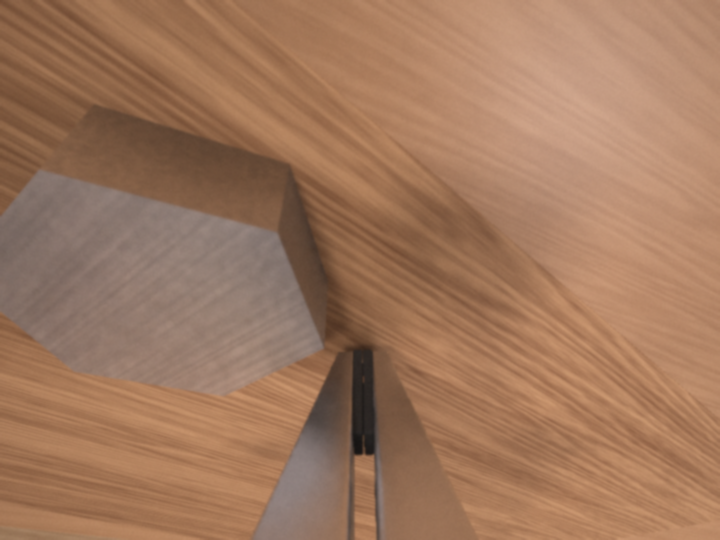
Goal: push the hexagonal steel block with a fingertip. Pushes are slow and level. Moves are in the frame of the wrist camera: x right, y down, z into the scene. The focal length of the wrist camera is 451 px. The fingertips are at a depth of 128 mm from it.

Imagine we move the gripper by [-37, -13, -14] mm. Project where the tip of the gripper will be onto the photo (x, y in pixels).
[216, 323]

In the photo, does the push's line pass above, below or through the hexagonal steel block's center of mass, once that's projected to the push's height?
Below it

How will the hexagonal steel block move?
It slides, and turns clockwise by about 25° (seen from above).

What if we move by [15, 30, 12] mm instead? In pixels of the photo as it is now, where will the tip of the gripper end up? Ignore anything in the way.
[411, 449]
